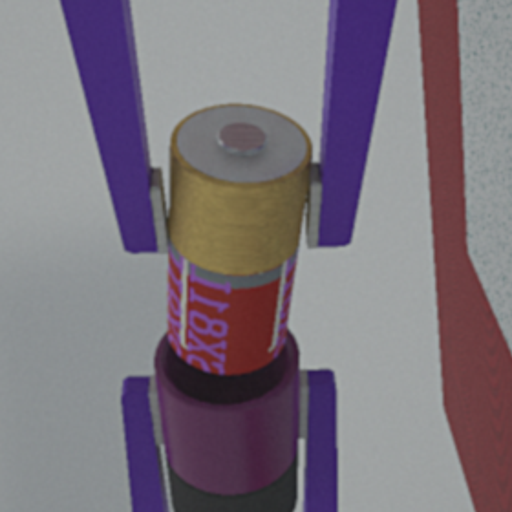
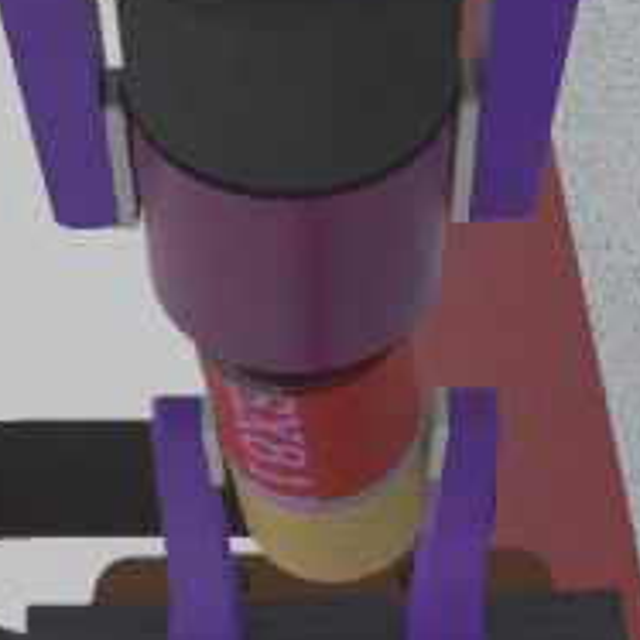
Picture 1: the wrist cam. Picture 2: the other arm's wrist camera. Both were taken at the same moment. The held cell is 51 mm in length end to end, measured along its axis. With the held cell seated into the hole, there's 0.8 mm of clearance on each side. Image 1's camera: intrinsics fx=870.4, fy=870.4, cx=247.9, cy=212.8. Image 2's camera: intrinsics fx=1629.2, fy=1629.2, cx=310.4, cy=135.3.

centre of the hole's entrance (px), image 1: (226, 354)
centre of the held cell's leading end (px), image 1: (226, 328)
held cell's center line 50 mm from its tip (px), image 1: (241, 141)
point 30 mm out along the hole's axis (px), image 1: (221, 250)
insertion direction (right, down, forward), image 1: [0.02, 0.80, 0.60]
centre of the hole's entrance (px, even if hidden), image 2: (295, 253)
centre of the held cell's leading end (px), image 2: (298, 298)
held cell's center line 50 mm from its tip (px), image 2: (335, 494)
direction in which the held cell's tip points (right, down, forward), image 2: [-0.10, -0.62, -0.78]
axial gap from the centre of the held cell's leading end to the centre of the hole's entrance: 7.5 mm
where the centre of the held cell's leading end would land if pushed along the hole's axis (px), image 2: (297, 257)
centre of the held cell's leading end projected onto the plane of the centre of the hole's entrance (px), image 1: (228, 352)
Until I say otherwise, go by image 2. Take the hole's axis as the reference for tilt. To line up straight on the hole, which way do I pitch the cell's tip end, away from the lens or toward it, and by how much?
Away from the lens, 4°
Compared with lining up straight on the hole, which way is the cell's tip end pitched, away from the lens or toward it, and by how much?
Toward the lens, 4°
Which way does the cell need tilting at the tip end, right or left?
Right
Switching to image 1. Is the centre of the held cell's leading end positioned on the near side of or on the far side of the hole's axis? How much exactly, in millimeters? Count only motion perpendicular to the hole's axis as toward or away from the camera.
far side, 0.5 mm
